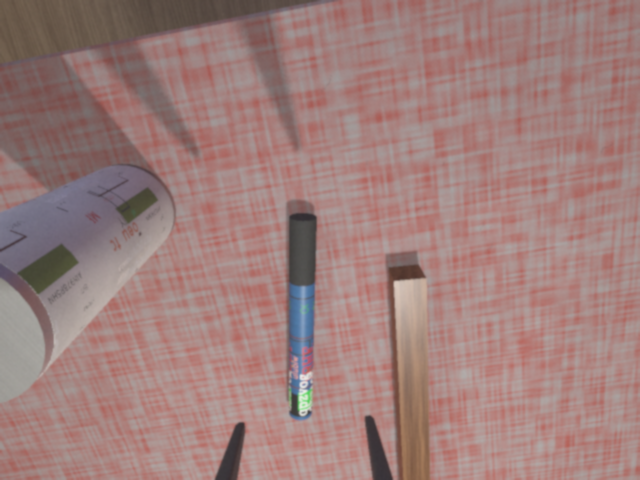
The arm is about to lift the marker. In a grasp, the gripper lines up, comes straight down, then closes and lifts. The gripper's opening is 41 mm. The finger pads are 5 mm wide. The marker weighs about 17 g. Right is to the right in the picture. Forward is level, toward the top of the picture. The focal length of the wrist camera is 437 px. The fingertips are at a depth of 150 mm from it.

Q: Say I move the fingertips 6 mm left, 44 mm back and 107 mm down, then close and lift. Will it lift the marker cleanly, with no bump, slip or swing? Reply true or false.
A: false
